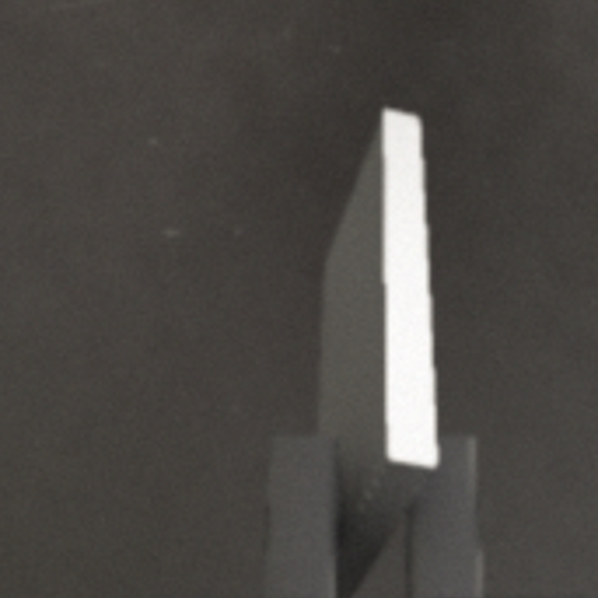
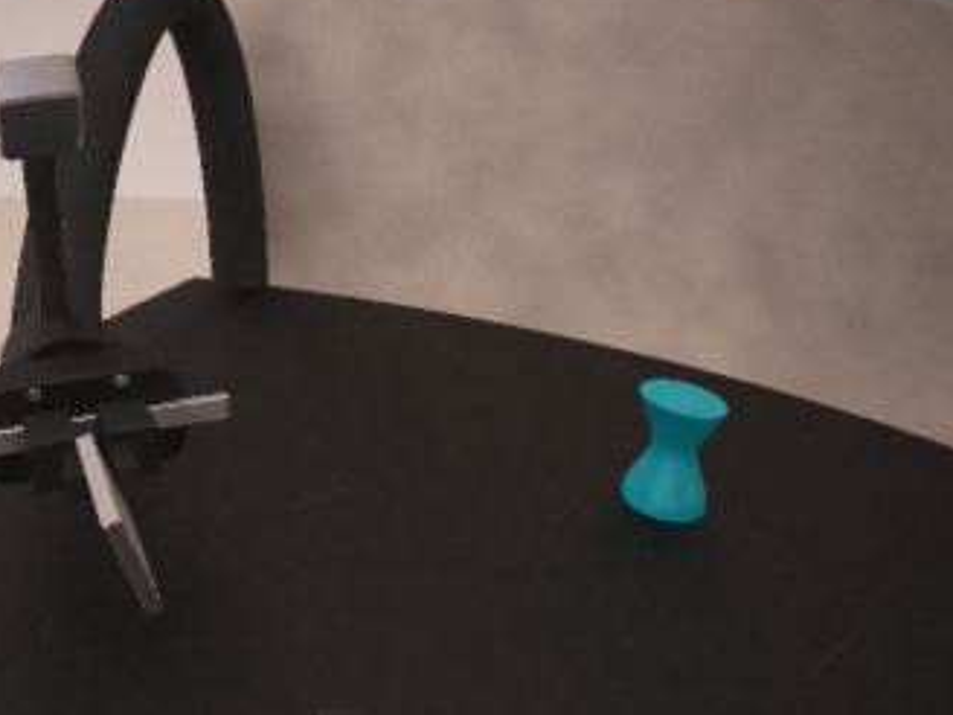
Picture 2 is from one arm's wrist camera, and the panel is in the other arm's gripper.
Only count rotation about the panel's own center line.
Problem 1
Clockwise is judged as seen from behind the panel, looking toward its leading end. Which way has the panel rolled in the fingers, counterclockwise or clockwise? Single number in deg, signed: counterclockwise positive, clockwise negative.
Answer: -17
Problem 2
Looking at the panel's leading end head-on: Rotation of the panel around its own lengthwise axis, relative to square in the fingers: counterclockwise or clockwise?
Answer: Counterclockwise
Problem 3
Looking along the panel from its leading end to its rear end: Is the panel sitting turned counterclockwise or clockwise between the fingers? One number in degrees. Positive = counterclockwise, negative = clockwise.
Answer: 17
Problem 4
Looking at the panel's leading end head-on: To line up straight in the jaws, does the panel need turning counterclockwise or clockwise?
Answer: Clockwise
